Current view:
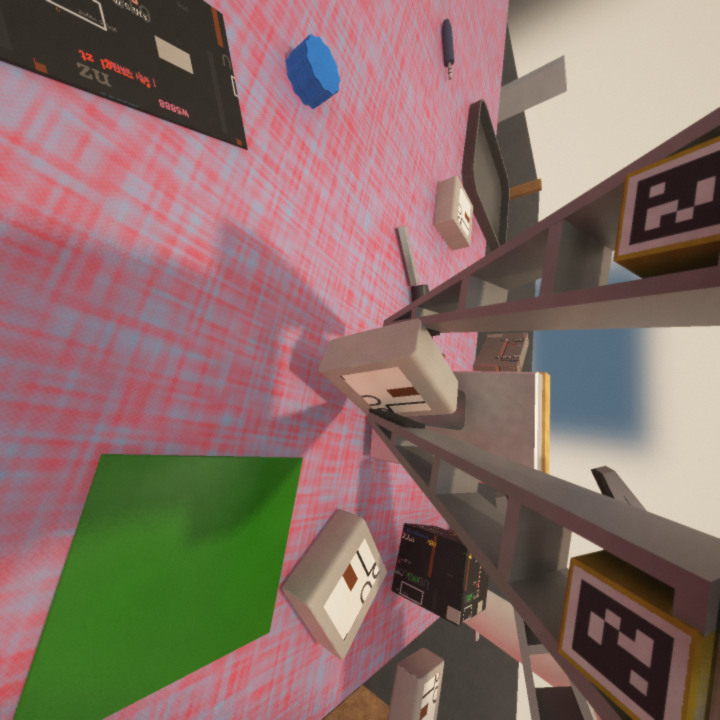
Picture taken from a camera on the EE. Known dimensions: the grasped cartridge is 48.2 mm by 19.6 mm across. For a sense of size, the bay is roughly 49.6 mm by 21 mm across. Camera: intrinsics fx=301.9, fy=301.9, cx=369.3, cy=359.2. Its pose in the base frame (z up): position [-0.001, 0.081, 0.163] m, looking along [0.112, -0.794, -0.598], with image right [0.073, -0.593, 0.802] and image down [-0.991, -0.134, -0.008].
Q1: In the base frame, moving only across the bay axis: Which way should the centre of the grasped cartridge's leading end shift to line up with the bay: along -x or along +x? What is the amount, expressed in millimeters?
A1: -x, 3.5 mm
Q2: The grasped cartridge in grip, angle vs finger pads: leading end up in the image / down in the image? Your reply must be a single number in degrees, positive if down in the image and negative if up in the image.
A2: 28.4
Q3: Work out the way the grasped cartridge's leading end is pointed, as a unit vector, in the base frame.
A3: [-0.48, -0.88, 0.03]
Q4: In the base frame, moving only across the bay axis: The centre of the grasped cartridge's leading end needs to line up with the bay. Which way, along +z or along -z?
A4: -z
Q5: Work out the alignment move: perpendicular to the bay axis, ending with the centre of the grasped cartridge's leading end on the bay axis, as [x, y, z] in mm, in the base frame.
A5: [-3.5, 0.0, -3.2]
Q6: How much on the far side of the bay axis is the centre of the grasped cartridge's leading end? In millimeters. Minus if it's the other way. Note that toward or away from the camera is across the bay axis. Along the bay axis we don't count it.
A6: -3.3
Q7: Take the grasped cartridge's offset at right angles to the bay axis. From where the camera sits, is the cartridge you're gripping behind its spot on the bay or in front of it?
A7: In front
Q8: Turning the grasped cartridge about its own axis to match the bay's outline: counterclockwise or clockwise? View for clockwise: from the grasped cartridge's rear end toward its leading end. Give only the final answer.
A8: clockwise
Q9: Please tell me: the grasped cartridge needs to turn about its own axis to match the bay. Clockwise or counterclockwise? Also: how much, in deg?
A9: clockwise, 9.5 degrees
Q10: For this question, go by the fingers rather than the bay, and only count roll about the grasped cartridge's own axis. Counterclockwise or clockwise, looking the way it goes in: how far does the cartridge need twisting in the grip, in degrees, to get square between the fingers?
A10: clockwise, 18.0 degrees
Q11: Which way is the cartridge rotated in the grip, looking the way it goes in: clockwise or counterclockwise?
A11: counterclockwise
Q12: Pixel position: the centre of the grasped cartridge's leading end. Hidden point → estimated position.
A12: [411, 399]
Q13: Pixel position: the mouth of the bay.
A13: [421, 406]
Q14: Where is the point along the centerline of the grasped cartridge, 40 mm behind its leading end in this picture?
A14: [371, 352]
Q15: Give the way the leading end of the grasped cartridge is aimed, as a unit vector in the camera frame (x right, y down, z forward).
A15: [0.51, 0.59, 0.63]
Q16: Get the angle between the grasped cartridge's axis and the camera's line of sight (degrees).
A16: 40.5 degrees
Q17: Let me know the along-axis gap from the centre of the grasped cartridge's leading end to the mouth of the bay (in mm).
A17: 18.5 mm
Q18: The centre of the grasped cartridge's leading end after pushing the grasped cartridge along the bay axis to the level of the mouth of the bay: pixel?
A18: [427, 400]
